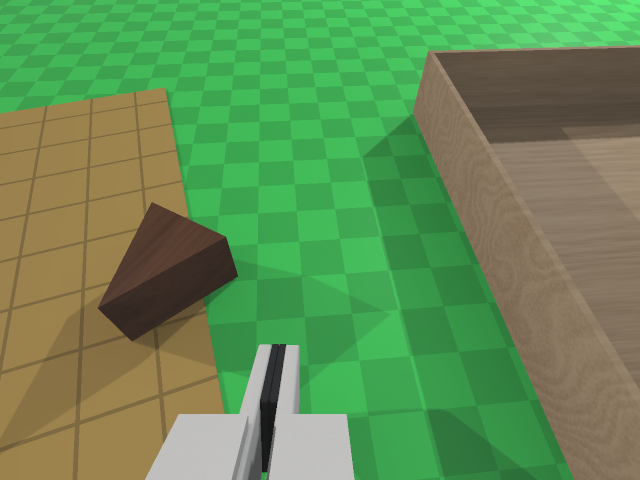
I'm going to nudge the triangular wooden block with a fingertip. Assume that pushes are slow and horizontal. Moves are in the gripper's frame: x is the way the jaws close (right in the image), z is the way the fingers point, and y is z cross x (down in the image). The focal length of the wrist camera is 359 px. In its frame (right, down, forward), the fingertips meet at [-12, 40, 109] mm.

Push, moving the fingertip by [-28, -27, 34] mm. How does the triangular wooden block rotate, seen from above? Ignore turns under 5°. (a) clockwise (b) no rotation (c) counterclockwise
c

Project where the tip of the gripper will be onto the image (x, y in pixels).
[211, 255]

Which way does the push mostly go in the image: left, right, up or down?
up

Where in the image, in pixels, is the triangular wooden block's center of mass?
[172, 266]

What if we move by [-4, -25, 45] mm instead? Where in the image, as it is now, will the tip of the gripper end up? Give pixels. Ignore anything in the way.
[279, 253]

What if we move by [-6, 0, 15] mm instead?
[266, 347]
